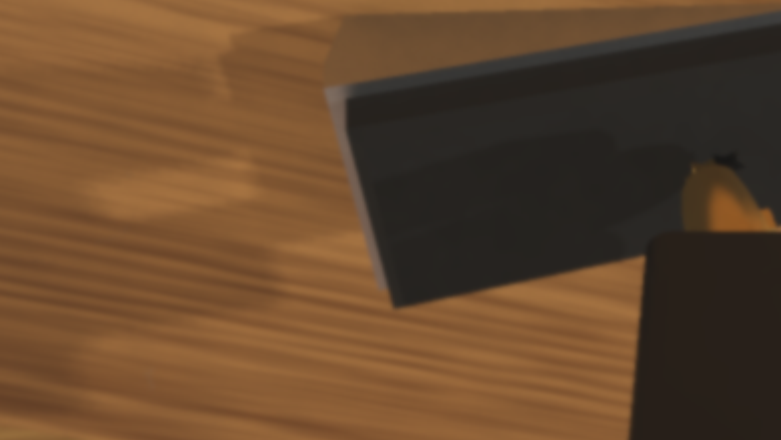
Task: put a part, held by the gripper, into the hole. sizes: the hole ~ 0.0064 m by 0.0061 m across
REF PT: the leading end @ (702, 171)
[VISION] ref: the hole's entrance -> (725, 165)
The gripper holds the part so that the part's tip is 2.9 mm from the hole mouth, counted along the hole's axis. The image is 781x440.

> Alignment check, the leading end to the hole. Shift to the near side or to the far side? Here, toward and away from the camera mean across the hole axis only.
far side

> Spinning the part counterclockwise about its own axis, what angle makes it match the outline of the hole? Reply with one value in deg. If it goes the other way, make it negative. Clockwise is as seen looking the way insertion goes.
0.4

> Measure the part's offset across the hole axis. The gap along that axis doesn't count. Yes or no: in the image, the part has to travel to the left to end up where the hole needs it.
No

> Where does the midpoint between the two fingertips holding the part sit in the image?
(739, 304)

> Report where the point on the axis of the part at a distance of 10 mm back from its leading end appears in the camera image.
(720, 218)

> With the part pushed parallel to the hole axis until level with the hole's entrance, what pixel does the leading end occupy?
(697, 158)
